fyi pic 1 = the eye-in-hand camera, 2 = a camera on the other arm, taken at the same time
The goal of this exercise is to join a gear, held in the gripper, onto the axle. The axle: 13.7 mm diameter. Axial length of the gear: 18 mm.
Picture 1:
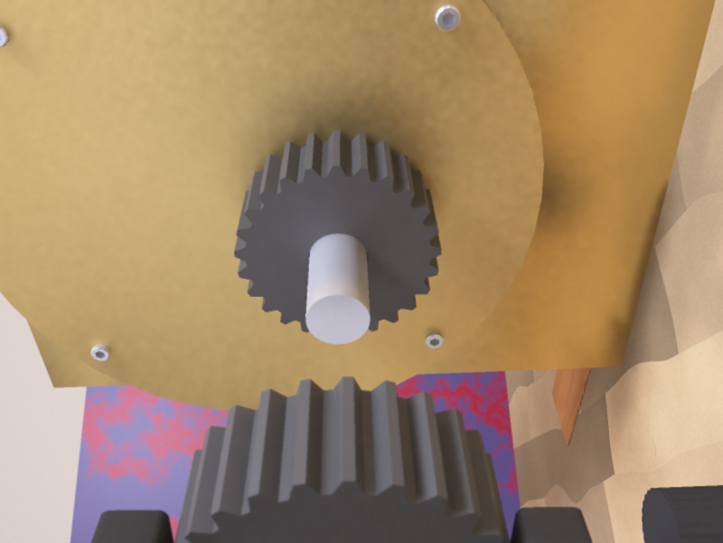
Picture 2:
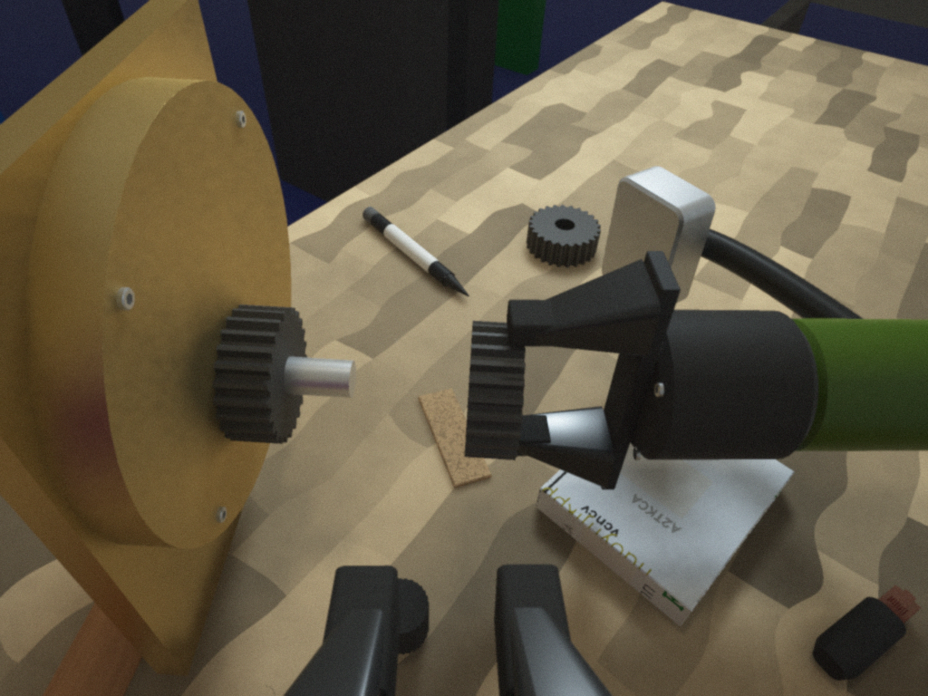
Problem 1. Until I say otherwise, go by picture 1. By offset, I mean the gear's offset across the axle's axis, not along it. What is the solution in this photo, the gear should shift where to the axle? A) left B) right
A
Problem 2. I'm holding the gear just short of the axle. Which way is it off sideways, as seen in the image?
Right.
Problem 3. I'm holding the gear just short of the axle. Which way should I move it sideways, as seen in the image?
Left.
